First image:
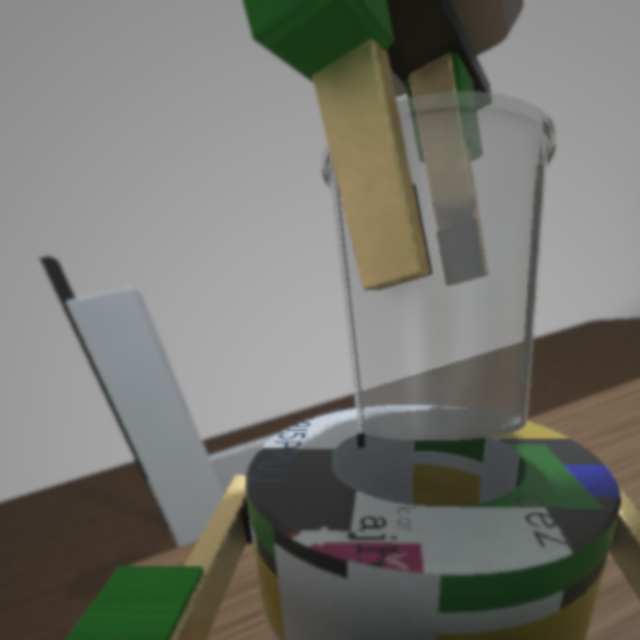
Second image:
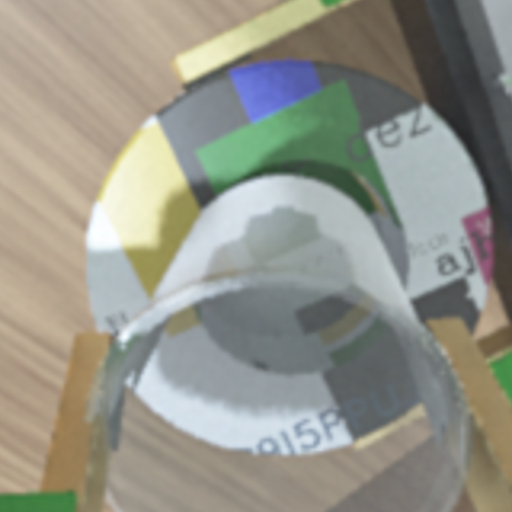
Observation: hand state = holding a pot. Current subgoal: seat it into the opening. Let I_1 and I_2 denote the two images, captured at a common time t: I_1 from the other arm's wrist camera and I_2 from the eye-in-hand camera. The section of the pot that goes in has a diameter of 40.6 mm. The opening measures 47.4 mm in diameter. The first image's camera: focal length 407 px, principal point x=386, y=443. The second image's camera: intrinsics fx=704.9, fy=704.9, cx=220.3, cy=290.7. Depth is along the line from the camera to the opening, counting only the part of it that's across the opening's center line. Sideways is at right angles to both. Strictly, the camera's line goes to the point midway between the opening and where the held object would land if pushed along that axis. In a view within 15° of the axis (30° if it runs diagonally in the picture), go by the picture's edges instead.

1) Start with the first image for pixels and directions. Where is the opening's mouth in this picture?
x=426, y=456

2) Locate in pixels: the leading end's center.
x=440, y=423

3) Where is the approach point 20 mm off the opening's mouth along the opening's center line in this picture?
x=430, y=377

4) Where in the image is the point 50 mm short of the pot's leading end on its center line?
x=435, y=200

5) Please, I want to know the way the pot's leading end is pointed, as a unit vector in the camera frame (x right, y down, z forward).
[0.05, 0.98, 0.21]

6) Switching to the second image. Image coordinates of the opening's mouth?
x=298, y=272

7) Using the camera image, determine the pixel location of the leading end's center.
x=282, y=274

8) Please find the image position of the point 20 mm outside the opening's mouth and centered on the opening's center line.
x=313, y=301

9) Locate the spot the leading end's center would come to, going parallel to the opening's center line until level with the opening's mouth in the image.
x=278, y=265

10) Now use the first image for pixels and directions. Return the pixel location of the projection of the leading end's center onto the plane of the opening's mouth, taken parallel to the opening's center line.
x=438, y=451

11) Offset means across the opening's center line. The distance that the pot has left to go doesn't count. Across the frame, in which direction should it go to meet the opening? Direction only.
left

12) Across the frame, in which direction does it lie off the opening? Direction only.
right

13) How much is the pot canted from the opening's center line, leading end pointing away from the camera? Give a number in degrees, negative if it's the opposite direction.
-10

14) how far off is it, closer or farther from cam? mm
farther, 3.7 mm

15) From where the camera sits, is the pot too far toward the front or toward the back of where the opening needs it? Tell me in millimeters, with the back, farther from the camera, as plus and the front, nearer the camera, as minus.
+3.7 mm

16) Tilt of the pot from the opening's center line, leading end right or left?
Right

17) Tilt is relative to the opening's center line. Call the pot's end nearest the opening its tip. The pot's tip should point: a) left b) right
a

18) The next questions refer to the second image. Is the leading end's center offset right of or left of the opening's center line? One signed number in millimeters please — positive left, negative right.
3.2
